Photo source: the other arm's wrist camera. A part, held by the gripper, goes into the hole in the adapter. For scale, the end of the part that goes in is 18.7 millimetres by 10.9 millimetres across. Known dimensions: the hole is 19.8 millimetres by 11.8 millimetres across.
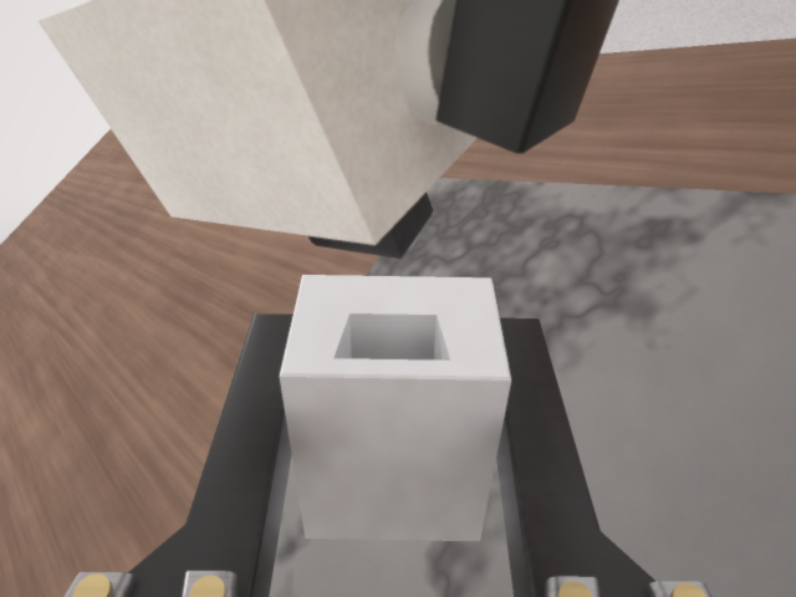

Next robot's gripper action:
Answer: Swing the part's back end 20° right, pivoting on its tip. Turn it 36° counterclockwise, as seen from its back end. Shift the part 3 mm right. Then push it straight in.

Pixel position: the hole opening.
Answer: [392, 335]

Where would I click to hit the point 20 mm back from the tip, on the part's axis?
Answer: [323, 111]

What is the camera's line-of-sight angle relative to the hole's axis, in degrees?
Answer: 48

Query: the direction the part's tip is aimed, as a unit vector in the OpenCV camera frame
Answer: [0.34, 0.74, 0.58]

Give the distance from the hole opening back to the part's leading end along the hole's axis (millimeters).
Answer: 22

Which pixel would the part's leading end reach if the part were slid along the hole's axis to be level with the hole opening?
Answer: [377, 335]

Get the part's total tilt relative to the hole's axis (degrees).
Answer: 21
